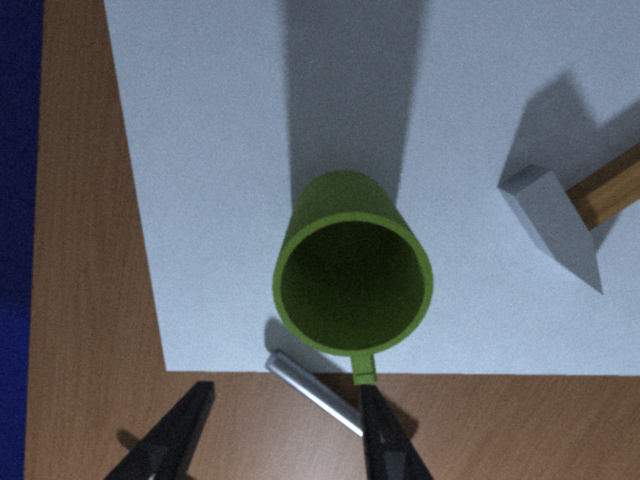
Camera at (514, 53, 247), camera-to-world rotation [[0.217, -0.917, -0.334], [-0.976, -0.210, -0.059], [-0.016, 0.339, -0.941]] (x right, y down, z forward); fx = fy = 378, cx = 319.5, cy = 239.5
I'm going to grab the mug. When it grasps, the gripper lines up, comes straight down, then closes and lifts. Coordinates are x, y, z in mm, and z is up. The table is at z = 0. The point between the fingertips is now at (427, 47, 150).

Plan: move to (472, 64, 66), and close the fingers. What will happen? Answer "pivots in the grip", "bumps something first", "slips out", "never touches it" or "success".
bumps something first
